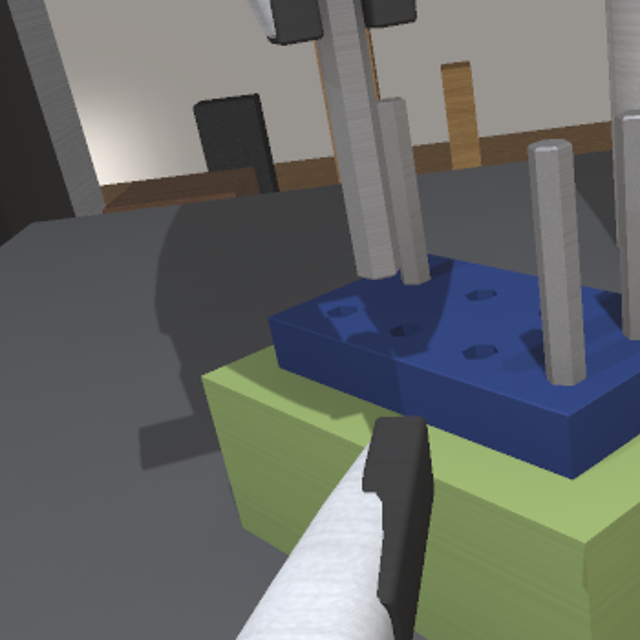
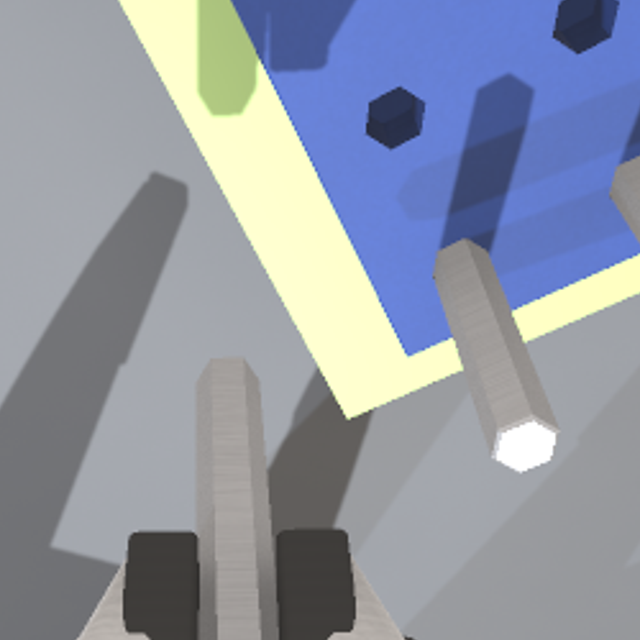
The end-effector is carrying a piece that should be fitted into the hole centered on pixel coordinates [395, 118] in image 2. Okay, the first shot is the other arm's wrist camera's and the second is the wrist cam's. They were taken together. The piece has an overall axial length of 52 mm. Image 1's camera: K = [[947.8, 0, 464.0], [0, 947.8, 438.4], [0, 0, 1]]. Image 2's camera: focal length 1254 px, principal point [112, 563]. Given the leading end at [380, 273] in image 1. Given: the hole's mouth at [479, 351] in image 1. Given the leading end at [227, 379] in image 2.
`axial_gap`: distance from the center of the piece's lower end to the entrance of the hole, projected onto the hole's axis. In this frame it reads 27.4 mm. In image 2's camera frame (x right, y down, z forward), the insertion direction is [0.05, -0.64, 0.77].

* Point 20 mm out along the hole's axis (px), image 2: [417, 183]
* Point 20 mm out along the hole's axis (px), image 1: [468, 257]
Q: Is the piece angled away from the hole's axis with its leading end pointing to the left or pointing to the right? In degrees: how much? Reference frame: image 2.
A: Left, 0.1°
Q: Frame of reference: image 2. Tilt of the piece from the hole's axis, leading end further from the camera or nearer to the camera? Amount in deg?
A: Further, 0.1°
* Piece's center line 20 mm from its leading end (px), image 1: [360, 150]
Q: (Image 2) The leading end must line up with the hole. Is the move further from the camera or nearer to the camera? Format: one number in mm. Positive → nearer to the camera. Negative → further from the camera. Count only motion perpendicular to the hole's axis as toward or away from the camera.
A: 16
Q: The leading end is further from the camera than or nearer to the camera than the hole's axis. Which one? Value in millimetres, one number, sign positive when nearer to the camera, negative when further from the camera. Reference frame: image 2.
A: -16
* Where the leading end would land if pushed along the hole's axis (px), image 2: [223, 274]
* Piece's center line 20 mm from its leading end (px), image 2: [231, 477]
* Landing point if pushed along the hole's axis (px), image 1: [404, 418]
